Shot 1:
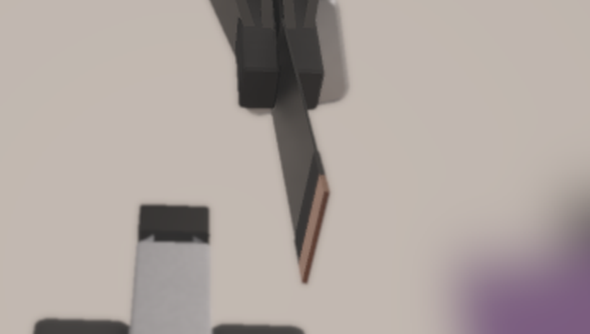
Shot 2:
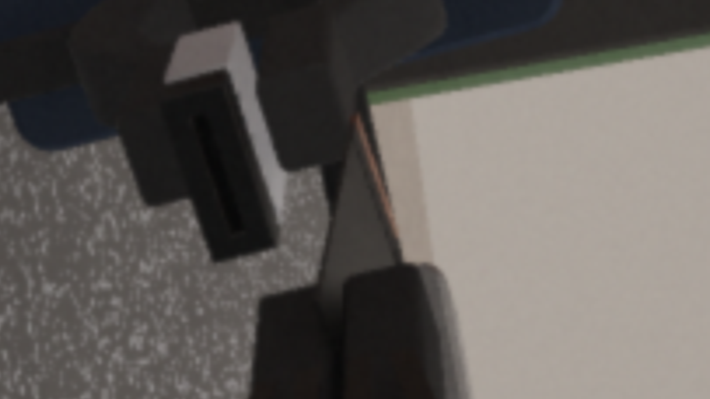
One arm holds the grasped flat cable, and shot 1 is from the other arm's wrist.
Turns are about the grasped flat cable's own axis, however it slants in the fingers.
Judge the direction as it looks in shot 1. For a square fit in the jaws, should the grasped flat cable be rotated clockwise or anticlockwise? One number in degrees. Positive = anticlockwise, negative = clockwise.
4
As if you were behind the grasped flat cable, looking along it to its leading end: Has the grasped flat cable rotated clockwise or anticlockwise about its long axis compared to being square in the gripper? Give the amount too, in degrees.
4° anticlockwise
